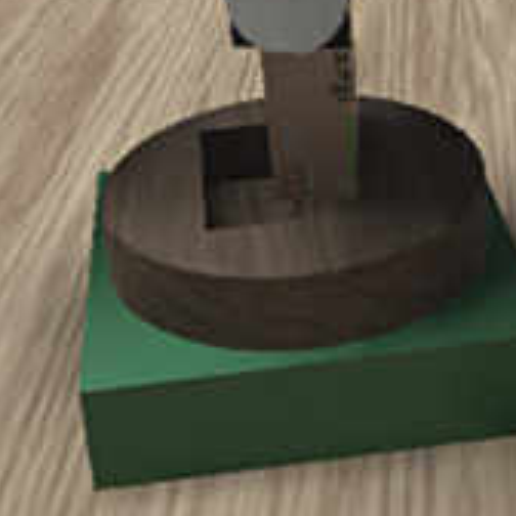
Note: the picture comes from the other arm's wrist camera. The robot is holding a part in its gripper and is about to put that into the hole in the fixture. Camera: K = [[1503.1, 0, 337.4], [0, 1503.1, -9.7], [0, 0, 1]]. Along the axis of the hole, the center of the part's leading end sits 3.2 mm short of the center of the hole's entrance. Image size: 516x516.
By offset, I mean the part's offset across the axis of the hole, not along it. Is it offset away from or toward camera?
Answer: Away
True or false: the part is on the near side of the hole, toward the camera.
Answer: False
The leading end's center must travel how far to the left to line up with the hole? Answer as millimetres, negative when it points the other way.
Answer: +15
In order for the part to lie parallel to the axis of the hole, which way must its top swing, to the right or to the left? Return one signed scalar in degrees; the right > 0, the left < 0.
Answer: 0
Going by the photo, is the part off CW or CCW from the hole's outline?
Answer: It's off 7° CW.
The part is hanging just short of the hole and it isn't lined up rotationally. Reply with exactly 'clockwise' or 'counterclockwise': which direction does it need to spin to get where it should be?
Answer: counterclockwise
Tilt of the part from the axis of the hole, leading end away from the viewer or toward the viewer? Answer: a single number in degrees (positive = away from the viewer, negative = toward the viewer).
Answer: +9
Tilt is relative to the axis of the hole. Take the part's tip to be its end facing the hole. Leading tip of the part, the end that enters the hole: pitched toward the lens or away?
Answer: Away
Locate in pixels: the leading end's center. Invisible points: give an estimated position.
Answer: [318, 138]
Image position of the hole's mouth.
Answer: [247, 172]
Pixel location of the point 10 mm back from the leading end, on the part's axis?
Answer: [315, 95]
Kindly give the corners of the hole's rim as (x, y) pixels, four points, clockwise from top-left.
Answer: [199, 131], [284, 121], [301, 219], [205, 230]
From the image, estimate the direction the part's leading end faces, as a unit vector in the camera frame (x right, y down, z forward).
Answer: [0.06, 0.87, 0.49]
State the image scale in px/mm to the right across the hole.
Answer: 5.1
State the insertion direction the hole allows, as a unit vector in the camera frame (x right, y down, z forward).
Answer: [0.07, 0.93, 0.35]
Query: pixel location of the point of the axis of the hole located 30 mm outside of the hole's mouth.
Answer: [232, 30]
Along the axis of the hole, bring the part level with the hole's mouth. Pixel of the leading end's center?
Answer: [319, 152]
